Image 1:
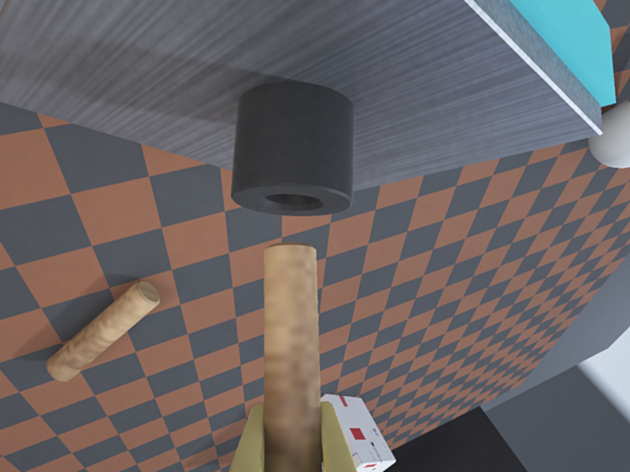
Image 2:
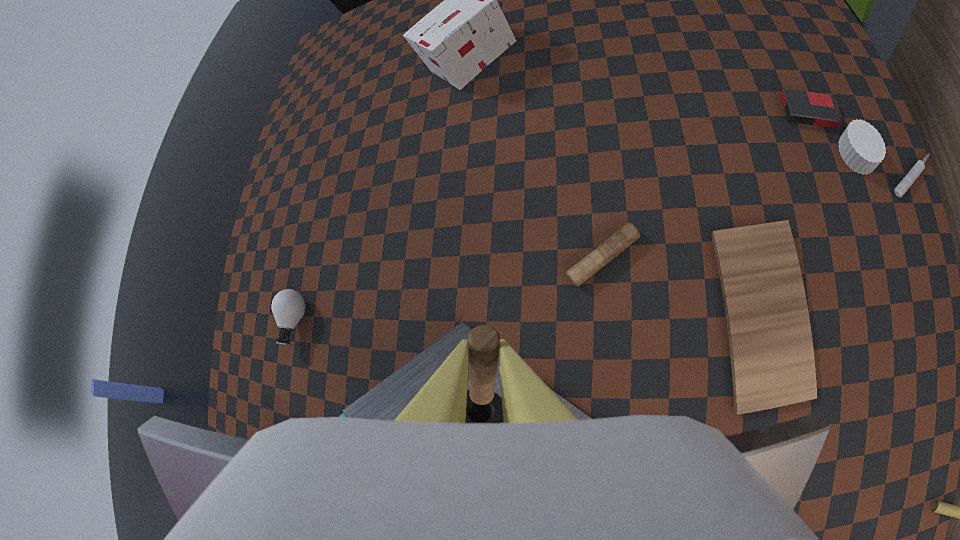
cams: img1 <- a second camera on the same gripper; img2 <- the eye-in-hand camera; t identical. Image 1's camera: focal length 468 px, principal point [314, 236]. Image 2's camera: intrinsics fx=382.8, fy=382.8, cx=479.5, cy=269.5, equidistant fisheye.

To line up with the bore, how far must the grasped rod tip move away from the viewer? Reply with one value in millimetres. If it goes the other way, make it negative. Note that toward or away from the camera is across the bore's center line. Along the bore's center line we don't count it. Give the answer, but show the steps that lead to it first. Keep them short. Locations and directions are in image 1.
Image 1: tip at [290, 247], bore at [291, 203]
Image 2: tip at [481, 394], bore at [480, 410]
Let g be the gap along the axis, d the offset away from image 1's camera, and s the offset to the right in image 1
s ≈ 0.0 mm
In image 1 it looks 8.0 mm out along the axis: 0.97 g + 0.25 d = 8.0
In image 2 it looks 6.2 mm out along the axis: 0.45 g + 0.88 d - 0.11 s = 6.2
Solving: g = 7.4 mm, d = 3.3 mm
=> -3.3
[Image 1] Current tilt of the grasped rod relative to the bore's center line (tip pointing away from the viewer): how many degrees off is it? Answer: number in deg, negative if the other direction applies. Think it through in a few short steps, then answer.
Tip at [290, 247]
30 mm back along its center line: [292, 425]
If it were straight, that would be at [281, 423]
The difference has a component of 3.3 px toward the viewer
At about 1.29 px/mm, that's 3.3 / 1.29 = 2.6 mm
Its rear end leans asin(2.6 / 30) = 5° that way, so its tip points away from the viewer
=> 5
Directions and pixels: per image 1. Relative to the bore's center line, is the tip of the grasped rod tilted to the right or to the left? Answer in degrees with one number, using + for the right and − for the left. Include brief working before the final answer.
Tip at [290, 247]
30 mm back along its center line: [292, 425]
If it were straight, that would be at [281, 423]
The difference has a component of 11.3 px to the right
At about 6.04 px/mm, that's 11.3 / 6.04 = 1.9 mm
Its rear end leans asin(1.9 / 30) = 4° that way, so its tip points to the left
=> -4
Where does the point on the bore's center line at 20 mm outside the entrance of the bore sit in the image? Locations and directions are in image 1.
[286, 318]
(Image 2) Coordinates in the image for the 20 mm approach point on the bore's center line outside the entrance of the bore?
[484, 385]
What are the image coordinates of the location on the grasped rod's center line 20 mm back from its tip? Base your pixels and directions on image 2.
[482, 370]
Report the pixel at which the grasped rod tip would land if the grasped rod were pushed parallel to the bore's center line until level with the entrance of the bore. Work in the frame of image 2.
[480, 403]
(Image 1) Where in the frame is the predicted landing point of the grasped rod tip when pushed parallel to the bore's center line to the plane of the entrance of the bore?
[292, 207]
